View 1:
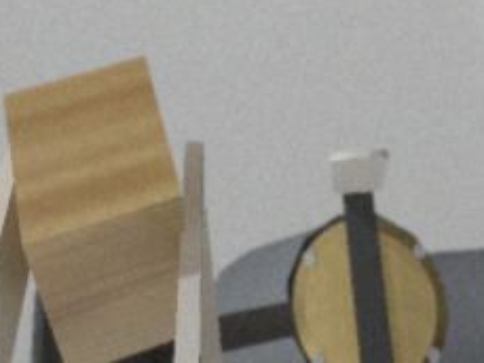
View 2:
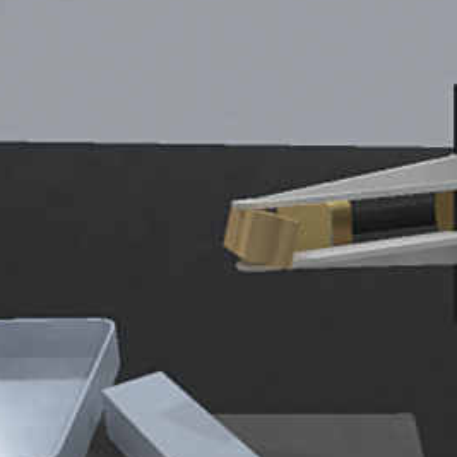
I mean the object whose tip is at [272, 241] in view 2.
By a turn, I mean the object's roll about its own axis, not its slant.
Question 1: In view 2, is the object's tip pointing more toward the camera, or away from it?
Toward

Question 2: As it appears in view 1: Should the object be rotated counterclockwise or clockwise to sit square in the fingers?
Clockwise

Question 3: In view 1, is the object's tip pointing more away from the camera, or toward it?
Away

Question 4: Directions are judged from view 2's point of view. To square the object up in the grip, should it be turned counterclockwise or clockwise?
Counterclockwise
